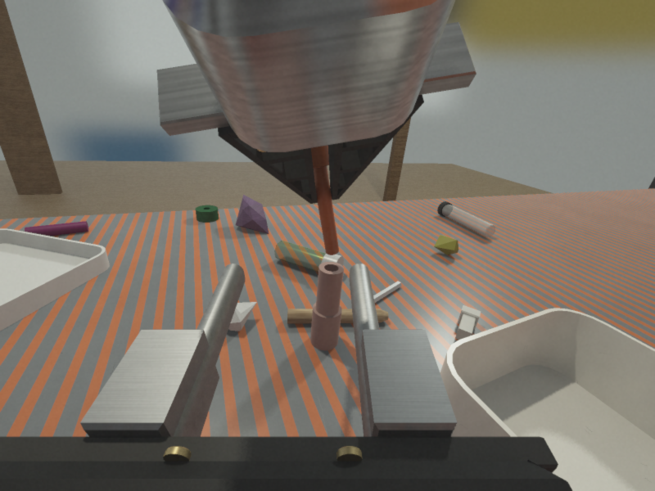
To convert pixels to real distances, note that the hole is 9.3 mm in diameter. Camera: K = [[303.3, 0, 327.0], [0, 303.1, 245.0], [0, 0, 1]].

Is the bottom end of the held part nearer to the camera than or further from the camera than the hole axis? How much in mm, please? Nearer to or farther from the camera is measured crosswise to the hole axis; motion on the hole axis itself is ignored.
2 mm further
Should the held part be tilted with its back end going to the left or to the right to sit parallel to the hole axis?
Right
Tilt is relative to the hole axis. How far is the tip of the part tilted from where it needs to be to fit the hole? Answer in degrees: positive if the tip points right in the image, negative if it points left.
+13°
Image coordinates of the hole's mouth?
(331, 267)
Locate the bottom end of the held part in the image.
(332, 252)
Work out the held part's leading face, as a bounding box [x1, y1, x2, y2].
[327, 250, 337, 255]
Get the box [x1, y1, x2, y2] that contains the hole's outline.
[324, 264, 338, 271]
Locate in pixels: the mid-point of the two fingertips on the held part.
(323, 197)
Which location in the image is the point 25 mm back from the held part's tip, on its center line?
(326, 215)
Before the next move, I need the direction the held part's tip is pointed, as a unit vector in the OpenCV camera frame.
[0.14, 0.88, 0.45]
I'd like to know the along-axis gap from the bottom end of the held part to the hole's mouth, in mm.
10
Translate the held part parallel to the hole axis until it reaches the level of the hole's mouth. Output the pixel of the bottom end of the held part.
(331, 265)
